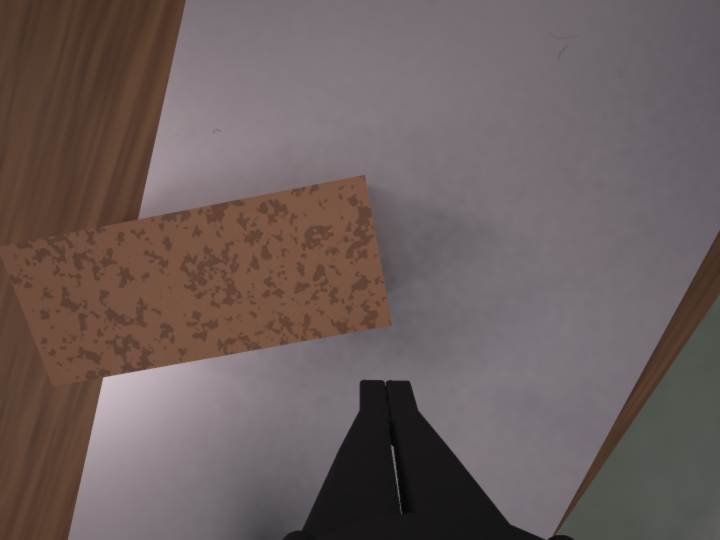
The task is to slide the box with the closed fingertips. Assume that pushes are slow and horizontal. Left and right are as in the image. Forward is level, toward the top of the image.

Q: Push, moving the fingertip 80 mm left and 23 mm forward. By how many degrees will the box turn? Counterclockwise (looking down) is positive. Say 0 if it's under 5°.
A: -13

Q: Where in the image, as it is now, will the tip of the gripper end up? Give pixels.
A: (152, 330)

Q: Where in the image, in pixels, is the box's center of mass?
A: (223, 275)

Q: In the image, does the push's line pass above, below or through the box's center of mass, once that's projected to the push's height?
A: Below it

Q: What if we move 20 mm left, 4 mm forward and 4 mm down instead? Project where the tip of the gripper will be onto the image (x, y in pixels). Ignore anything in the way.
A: (330, 374)

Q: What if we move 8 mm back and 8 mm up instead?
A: (386, 424)

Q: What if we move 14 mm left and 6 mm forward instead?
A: (344, 375)
